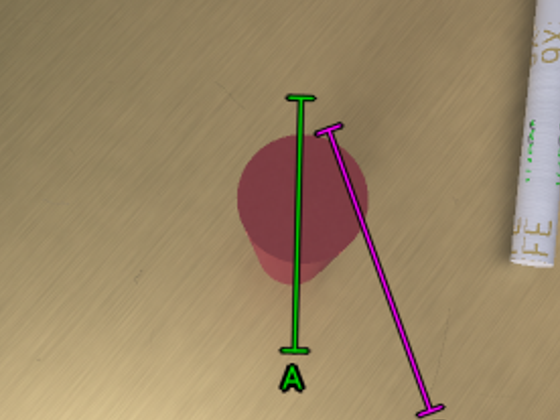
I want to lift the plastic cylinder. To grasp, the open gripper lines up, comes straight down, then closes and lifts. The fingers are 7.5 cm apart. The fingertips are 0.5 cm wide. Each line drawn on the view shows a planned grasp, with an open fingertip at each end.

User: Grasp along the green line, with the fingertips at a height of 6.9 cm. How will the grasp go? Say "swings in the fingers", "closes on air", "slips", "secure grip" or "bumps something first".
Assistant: secure grip
